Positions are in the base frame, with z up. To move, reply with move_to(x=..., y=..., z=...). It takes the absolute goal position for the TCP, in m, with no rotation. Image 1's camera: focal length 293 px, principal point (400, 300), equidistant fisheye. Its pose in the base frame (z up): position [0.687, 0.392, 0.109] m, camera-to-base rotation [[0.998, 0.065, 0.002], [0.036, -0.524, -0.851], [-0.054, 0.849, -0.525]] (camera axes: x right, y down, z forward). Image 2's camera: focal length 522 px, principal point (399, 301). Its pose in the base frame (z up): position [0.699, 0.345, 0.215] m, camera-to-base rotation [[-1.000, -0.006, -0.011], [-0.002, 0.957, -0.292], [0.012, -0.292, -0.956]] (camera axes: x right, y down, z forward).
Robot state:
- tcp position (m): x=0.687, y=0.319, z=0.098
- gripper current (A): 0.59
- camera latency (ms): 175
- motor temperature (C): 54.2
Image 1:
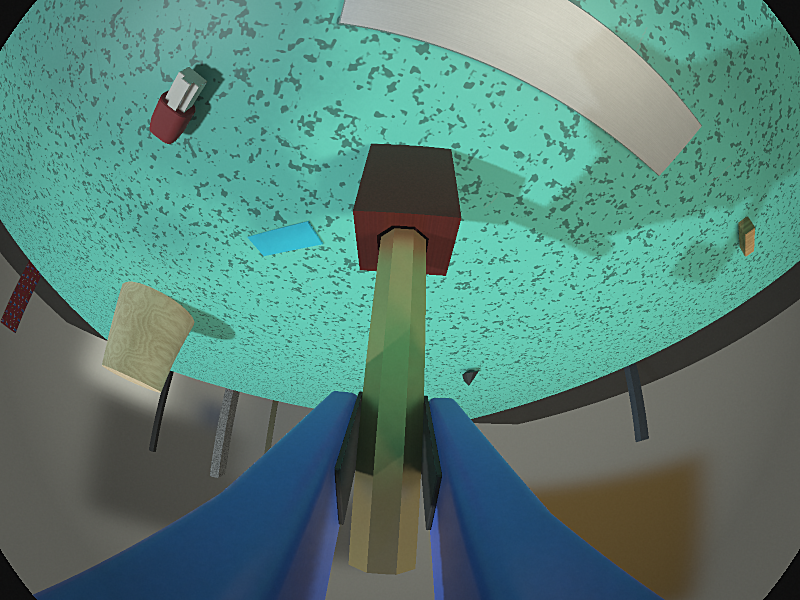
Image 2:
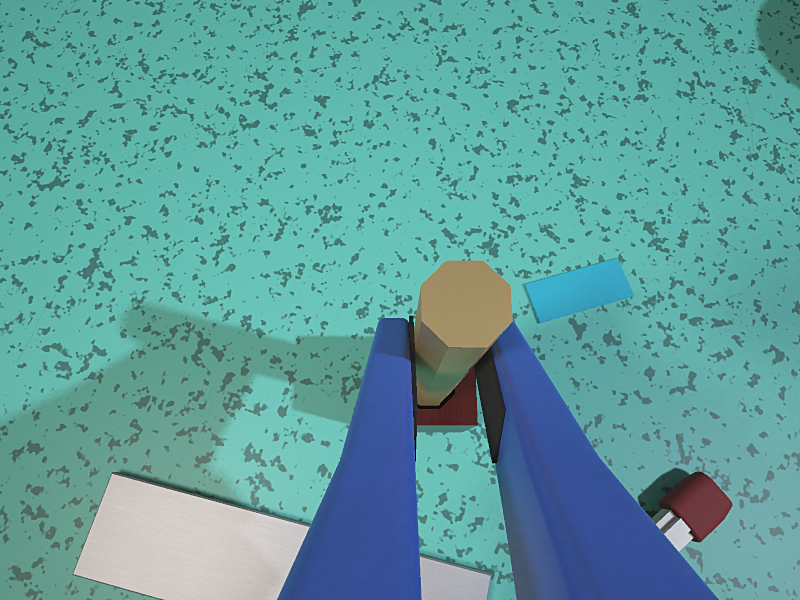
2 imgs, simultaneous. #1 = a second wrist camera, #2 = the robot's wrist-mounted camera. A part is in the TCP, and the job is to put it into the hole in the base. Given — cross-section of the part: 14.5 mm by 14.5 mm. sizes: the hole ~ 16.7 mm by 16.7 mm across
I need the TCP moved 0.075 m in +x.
move_to(x=0.762, y=0.319, z=0.098)
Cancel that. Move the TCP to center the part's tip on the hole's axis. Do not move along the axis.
move_to(x=0.687, y=0.319, z=0.098)
